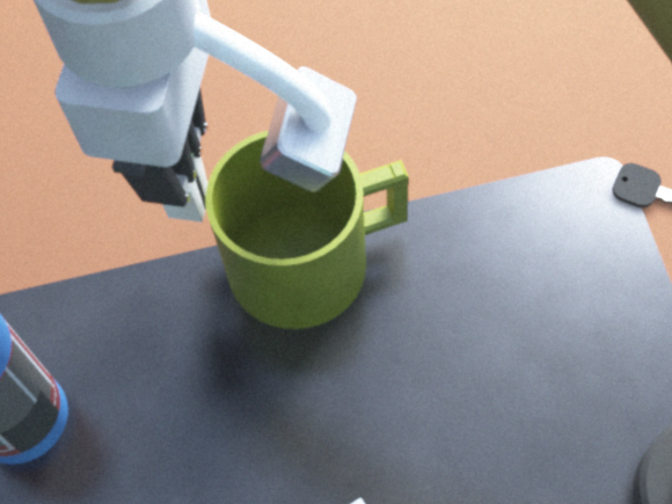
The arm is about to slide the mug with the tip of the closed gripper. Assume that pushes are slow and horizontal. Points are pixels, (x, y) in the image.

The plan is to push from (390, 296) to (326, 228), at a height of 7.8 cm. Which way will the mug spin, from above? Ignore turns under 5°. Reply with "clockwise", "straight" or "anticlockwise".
straight
